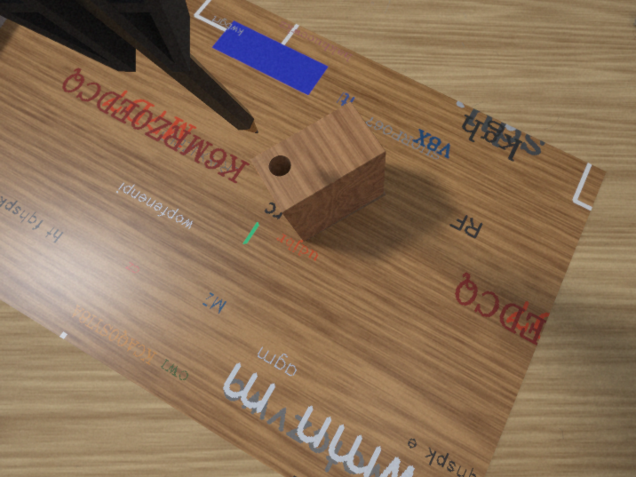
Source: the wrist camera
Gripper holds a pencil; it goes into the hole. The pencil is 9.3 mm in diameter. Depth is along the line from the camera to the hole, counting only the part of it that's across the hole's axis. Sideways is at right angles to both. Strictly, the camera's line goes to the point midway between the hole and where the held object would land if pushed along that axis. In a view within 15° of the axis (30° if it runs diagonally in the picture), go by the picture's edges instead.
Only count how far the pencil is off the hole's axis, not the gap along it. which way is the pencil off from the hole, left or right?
left

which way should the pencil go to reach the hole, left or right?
right

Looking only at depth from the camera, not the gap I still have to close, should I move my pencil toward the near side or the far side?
Toward the near side.

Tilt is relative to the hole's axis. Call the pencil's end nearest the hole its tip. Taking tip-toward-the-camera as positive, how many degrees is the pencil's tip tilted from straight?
-9 degrees

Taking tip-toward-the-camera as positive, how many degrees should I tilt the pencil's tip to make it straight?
9 degrees

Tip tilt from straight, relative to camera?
9° away from the camera.

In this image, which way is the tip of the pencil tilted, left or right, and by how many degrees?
Right, 9 degrees

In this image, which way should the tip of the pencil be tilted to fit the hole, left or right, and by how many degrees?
Left, 9 degrees
